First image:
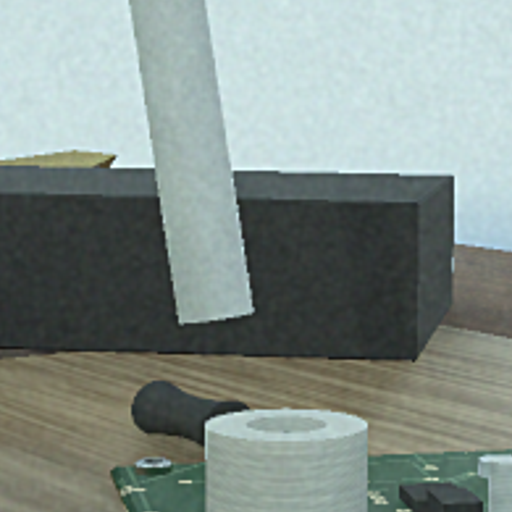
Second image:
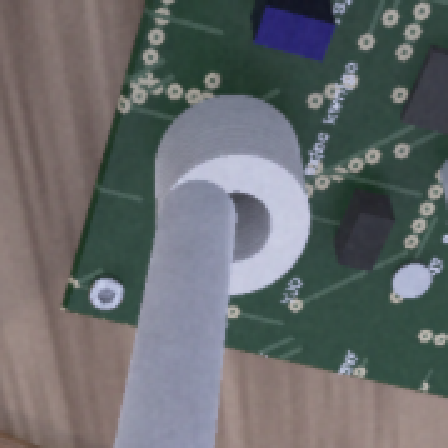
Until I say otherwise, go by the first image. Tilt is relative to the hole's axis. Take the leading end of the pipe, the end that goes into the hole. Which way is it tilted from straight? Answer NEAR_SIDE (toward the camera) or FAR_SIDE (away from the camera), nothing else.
NEAR_SIDE

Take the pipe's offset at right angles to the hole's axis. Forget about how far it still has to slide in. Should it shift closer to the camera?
Yes

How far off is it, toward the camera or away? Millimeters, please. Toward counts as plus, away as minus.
-5.4 mm

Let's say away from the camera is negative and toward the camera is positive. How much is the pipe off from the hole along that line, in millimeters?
-5.4 mm

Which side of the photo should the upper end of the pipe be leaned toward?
The right.

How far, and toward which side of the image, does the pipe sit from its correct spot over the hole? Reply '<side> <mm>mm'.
left 8.4mm
